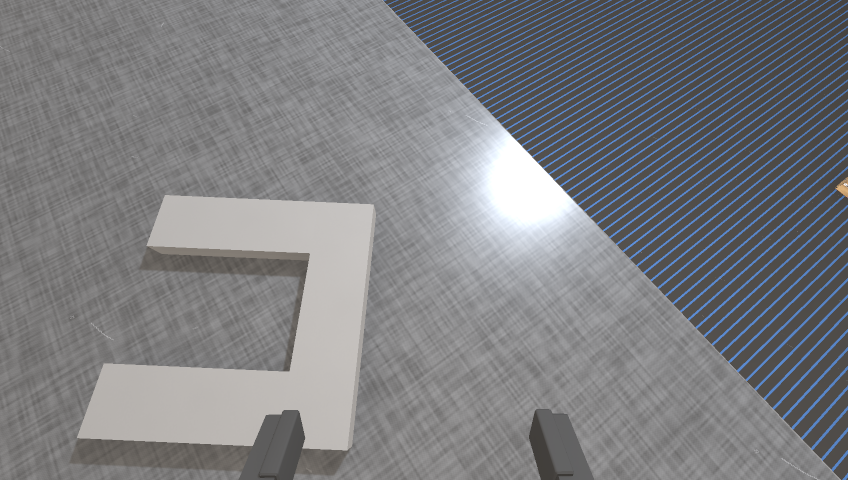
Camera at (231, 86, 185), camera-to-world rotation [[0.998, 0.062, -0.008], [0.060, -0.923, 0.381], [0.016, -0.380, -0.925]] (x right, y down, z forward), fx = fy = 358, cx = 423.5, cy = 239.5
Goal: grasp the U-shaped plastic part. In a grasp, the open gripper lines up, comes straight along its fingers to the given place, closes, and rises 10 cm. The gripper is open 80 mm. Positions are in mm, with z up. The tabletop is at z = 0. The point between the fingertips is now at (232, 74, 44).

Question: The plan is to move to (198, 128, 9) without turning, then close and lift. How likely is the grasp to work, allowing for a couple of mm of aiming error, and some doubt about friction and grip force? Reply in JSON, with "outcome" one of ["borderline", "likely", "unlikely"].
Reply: {"outcome": "likely"}
